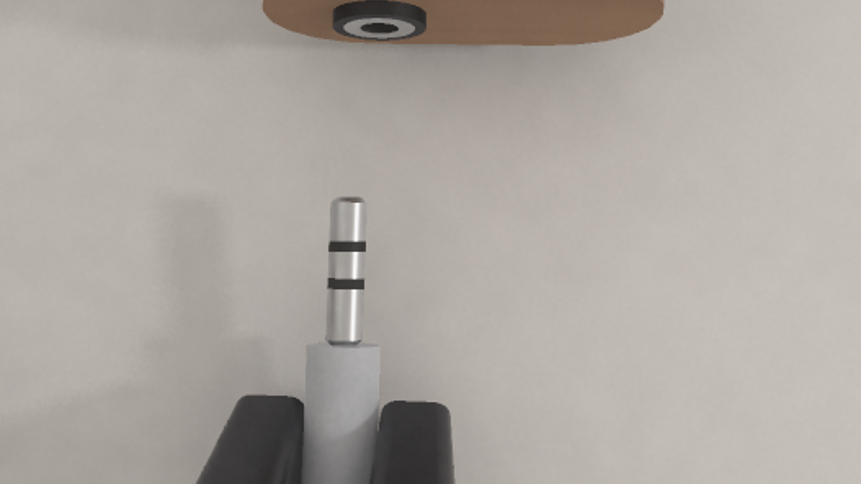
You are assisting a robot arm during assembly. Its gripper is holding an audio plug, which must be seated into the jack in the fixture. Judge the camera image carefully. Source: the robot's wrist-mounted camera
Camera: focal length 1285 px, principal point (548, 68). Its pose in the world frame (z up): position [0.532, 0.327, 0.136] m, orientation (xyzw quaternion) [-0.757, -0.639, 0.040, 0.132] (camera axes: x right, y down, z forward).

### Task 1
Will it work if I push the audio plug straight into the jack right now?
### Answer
Not yet. Swing the audio plug's tail end 7 degrees closer to the camera, pivoting on its tip. Shift the audio plug 2.6 mm right and 5.4 mm closer to the camera. Then slide it straight in.
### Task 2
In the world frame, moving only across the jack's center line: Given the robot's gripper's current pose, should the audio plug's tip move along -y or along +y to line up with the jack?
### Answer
+y
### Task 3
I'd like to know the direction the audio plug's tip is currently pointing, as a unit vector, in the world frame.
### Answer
[-0.98, 0.18, 0.12]
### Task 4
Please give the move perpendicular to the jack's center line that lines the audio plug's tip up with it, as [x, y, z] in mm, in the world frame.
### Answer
[0.5, 2.7, 5.3]
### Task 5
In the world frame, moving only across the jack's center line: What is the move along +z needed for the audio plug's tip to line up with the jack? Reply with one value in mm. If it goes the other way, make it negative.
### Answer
5.3
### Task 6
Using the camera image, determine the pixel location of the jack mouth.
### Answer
(379, 27)
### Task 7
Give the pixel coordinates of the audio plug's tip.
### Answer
(349, 197)
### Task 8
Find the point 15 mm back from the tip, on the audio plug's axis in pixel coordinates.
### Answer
(343, 355)
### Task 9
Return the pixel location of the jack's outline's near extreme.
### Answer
(379, 22)
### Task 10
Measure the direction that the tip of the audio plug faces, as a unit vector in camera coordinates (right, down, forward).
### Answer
[0.02, -0.99, 0.14]
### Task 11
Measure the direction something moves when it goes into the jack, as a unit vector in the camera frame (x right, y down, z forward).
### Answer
[-0.02, -0.97, 0.25]
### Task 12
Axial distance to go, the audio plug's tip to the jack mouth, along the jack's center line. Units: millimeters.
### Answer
15.5 mm
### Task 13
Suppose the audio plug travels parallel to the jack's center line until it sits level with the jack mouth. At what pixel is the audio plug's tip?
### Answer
(352, 42)
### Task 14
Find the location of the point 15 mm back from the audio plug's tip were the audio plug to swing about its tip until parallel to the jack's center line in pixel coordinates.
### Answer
(345, 356)
